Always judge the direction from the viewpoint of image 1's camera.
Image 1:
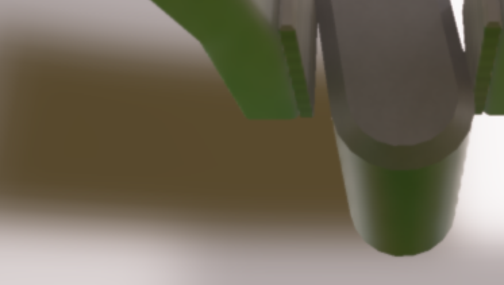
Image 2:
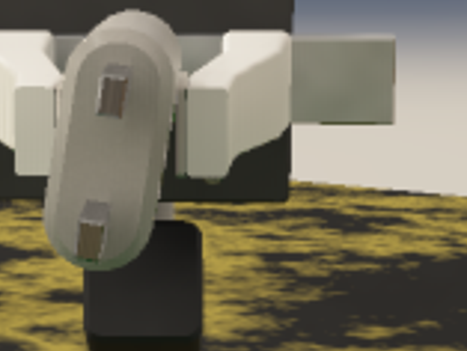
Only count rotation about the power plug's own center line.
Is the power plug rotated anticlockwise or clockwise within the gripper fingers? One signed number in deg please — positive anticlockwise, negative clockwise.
9

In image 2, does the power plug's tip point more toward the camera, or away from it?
Toward

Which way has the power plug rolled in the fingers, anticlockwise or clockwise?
Anticlockwise
